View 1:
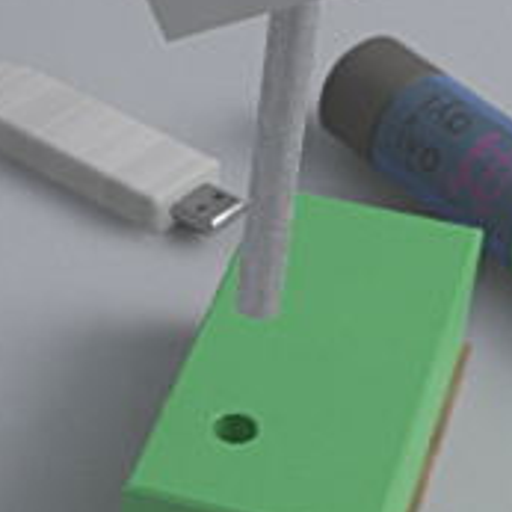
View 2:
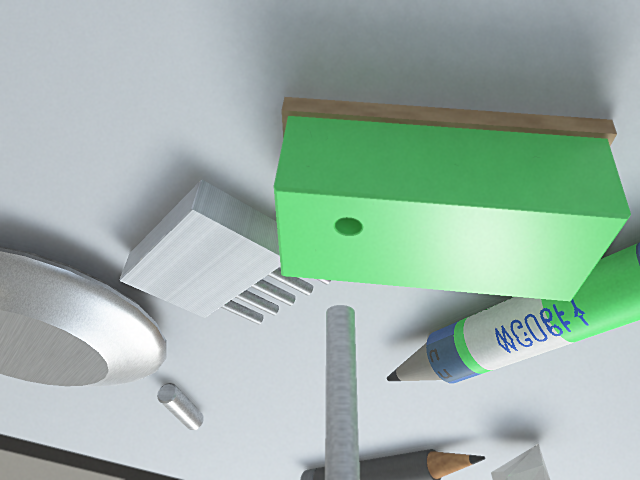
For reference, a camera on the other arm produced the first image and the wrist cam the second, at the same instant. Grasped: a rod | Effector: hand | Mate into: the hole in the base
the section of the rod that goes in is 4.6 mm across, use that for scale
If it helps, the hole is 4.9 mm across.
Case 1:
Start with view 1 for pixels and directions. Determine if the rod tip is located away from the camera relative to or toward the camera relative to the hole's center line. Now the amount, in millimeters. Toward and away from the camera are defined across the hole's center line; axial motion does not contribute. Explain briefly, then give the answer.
View 1: tip at [257, 306], hole at [234, 427]
View 2: tip at [340, 312], hole at [348, 226]
Let g be the gap along the axis, d the offset away from view 1's camera, and s the offset to the right in view 1
s ≈ 1.0 mm
In view 1 it looks 12.5 mm out along the axis: 0.75 g + 0.66 d = 12.5
In view 2 it looks 0.0 mm across the axis (right is positive): 0.98 d + 0.2 s = 0.0
Solving: g = 16.8 mm, d = -0.2 mm
Answer: Toward, 0.2 mm

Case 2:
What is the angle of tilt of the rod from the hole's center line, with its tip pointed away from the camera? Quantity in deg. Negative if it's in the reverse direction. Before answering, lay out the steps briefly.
If it were straight, the rod would be seen about 52° from end-on
It's seen about 57° from end-on
Its tail end leans 57 - 52 = 5° away from the camera, so its tip points toward the camera
Answer: -5

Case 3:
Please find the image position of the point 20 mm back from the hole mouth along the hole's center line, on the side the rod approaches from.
[250, 280]

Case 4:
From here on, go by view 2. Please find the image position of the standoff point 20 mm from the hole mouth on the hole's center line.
[339, 326]

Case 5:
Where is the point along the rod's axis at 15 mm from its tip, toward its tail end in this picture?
[341, 403]

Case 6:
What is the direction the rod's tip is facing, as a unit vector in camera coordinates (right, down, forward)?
[0.01, -0.79, 0.61]

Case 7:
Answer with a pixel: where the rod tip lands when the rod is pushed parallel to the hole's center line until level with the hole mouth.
[347, 230]

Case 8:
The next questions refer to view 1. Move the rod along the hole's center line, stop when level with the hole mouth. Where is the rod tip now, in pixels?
[243, 429]
